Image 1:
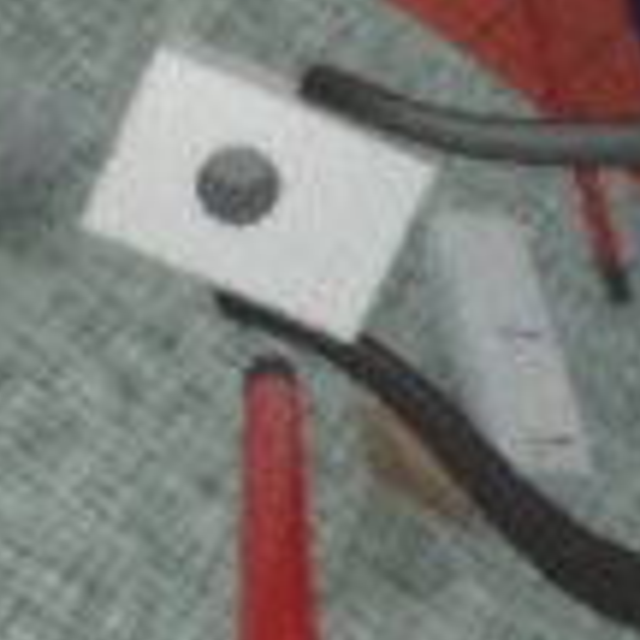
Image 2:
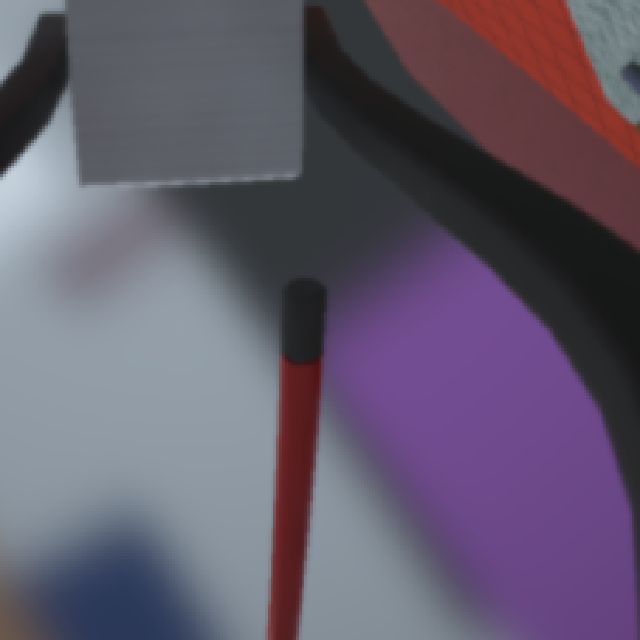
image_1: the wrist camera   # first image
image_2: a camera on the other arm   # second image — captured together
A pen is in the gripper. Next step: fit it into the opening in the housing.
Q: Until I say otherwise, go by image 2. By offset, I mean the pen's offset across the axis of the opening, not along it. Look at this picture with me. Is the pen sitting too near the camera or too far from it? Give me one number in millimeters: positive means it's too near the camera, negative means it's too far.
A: +11 mm
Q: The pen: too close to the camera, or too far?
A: Too close
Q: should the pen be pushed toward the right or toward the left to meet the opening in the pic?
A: toward the left
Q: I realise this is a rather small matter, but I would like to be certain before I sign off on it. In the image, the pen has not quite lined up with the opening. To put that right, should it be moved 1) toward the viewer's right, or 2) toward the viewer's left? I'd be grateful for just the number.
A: 2
